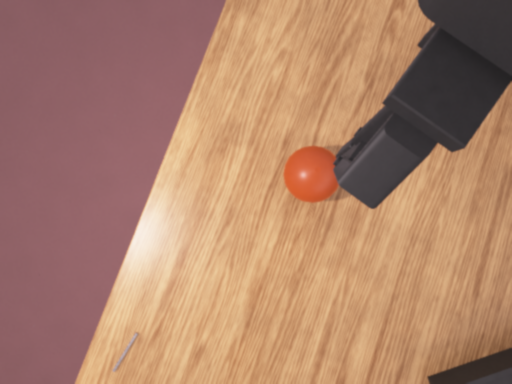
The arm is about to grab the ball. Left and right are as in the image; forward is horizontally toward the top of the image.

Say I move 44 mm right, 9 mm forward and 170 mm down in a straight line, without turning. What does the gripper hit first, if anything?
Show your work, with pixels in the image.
Path of the gripper's tip: (390, 101) to (359, 154)
Height above the table: 201 mm to 31 mm
After 150 mm, a finger hits the ball at (333, 179).
Answer: The ball
